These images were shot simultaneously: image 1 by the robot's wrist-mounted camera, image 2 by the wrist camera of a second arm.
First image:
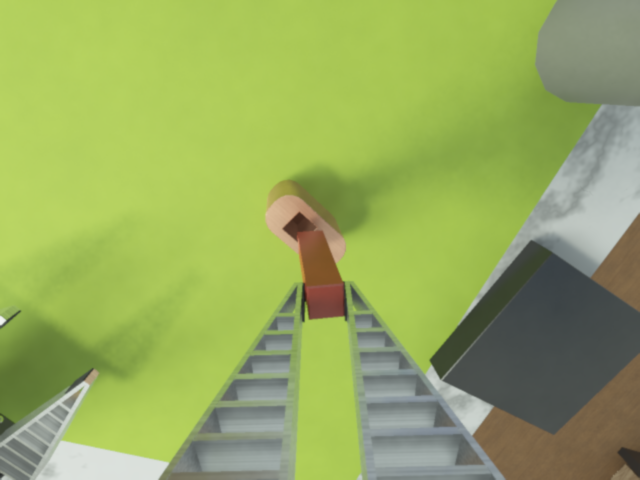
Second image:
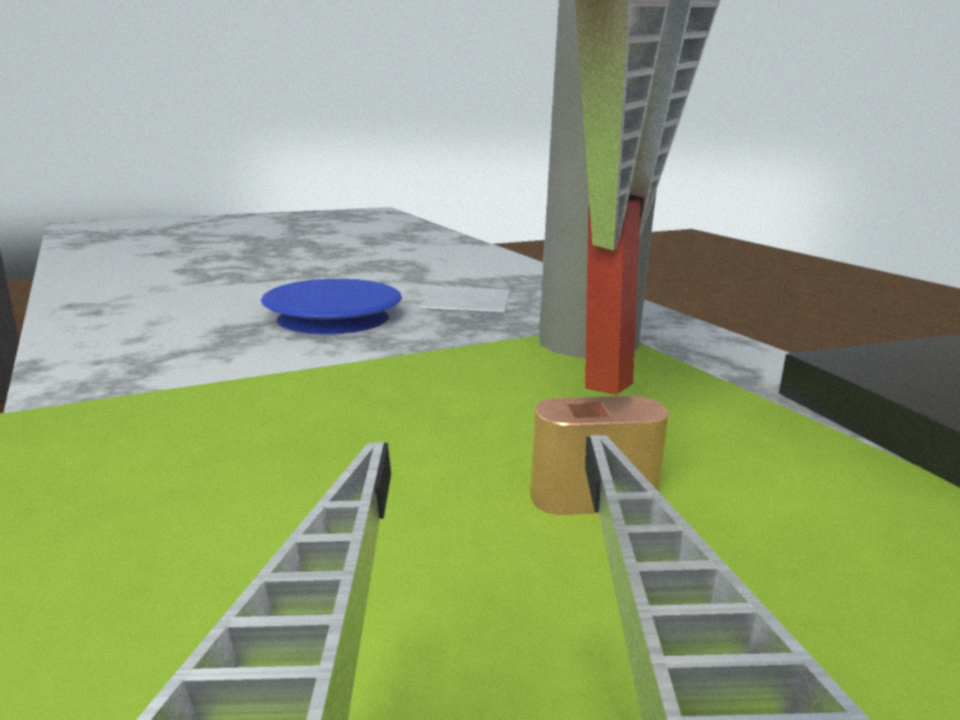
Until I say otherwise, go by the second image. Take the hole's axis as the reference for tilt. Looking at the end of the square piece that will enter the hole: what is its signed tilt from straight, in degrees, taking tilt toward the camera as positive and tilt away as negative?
2°

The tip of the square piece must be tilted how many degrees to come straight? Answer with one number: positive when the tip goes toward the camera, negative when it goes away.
-2°

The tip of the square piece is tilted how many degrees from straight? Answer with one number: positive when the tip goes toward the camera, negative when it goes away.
+2°

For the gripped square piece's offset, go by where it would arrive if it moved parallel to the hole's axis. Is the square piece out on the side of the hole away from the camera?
Yes

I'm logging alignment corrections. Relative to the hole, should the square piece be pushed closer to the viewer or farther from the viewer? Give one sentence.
It should be pushed closer to the viewer.

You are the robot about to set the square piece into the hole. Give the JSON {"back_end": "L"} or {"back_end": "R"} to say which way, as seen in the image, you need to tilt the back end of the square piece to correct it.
{"back_end": "R"}

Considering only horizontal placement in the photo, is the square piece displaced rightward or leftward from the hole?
It's displaced rightward.
